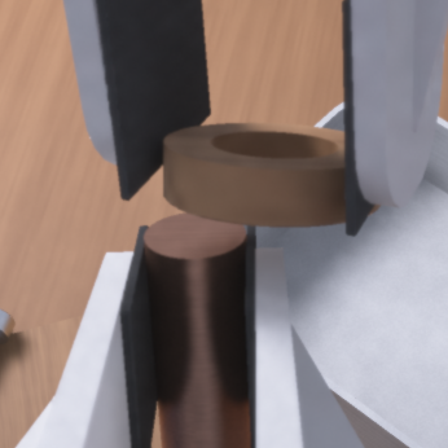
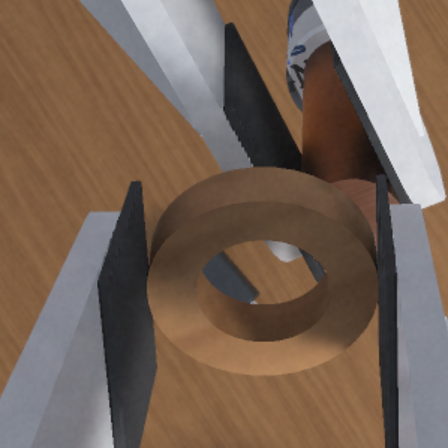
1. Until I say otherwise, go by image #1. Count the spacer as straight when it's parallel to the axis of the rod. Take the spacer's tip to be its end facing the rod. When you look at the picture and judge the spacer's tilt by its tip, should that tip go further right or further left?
The tip should go further right.
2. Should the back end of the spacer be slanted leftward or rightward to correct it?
It should be slanted leftward.
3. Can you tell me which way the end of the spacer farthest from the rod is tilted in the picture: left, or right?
Right
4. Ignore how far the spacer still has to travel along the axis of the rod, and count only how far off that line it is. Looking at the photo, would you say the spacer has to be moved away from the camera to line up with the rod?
Yes
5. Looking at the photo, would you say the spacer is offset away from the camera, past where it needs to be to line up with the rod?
No
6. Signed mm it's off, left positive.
-9 mm
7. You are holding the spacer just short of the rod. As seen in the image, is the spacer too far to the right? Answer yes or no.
Yes
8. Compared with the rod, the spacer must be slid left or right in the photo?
Left
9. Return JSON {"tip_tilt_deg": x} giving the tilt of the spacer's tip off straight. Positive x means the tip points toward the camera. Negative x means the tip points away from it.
{"tip_tilt_deg": 11}
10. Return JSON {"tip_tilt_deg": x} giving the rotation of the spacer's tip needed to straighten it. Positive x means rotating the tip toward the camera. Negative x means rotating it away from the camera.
{"tip_tilt_deg": -11}
